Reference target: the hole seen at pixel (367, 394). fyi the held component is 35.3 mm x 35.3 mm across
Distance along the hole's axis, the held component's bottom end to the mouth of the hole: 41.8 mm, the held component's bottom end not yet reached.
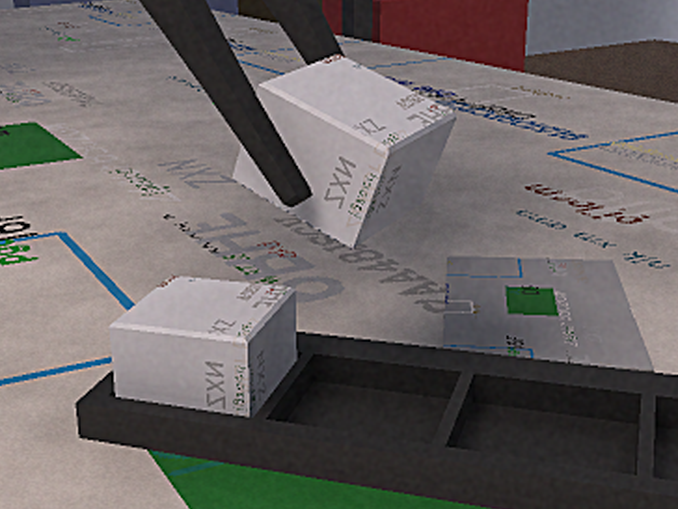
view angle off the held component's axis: 62.3 degrees
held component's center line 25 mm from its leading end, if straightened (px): (327, 93)
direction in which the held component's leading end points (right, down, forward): [-0.22, 0.78, 0.59]
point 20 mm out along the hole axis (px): (368, 317)
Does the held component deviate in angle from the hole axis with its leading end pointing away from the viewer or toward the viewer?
away
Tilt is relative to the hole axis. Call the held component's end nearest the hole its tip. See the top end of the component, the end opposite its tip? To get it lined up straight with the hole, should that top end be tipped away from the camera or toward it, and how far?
Away from the camera, 13.1 degrees.
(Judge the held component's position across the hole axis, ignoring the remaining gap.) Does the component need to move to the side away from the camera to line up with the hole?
No
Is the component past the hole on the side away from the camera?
Yes
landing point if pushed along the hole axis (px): (328, 348)
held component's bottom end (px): (327, 194)
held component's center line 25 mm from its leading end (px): (359, 104)
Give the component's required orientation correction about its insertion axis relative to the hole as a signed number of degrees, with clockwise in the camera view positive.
-13.6°
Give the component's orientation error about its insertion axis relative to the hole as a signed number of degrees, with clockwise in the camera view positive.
13.6°
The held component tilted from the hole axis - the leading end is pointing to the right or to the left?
left
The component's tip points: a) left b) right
a
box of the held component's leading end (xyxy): [236, 147, 414, 248]
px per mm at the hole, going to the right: 4.3
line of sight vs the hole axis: 63.3 degrees
